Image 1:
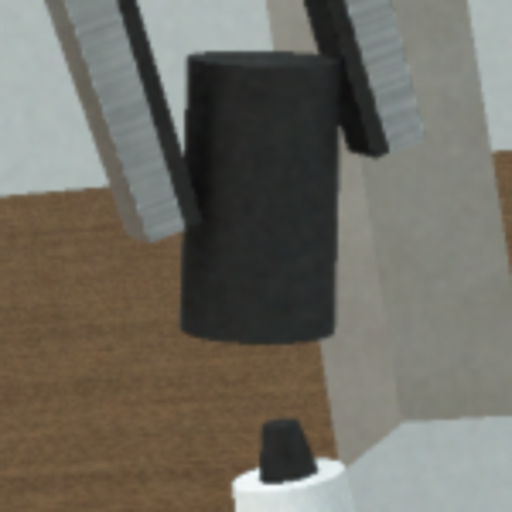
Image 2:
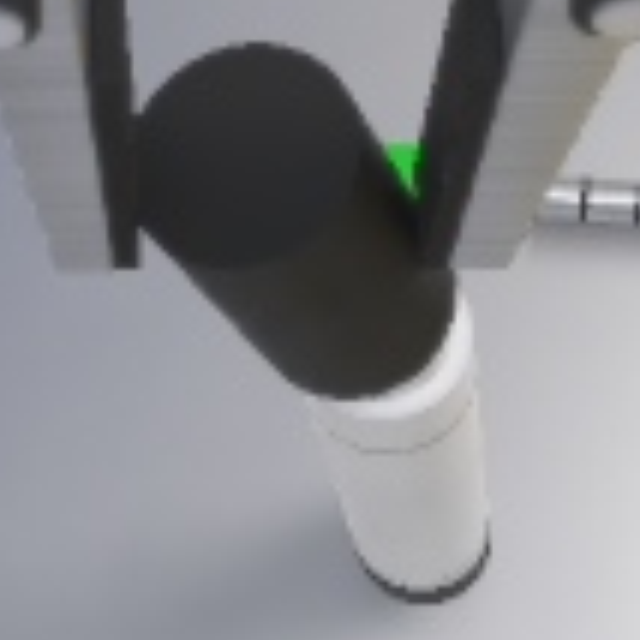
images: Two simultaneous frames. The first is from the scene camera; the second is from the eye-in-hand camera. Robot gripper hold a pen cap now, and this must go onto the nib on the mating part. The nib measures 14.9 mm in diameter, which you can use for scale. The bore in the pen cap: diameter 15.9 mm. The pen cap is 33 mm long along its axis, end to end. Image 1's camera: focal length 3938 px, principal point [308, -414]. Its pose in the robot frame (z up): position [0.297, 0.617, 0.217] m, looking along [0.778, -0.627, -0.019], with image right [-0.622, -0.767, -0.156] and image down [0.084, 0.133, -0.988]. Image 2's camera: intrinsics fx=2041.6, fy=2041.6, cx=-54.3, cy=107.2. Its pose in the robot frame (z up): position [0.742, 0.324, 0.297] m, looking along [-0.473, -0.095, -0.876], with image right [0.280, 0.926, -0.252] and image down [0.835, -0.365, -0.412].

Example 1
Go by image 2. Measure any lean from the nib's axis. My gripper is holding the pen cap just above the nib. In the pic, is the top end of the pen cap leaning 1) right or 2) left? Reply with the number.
2

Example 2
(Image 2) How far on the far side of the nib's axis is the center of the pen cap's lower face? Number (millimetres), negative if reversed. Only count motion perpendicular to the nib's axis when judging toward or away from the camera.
-6

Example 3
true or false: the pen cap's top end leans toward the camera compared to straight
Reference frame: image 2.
false

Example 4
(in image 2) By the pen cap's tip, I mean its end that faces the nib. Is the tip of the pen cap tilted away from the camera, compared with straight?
No
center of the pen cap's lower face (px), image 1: [257, 331]
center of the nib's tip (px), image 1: [280, 423]
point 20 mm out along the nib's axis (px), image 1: [254, 258]
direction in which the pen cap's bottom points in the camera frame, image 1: [-0.03, 1.00, -0.02]
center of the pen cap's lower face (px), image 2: [353, 299]
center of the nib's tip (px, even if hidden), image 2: [366, 276]
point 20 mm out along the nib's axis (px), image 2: [350, 198]
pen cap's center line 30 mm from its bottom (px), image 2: [251, 169]
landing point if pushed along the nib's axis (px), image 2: [361, 335]
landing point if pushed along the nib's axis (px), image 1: [270, 413]
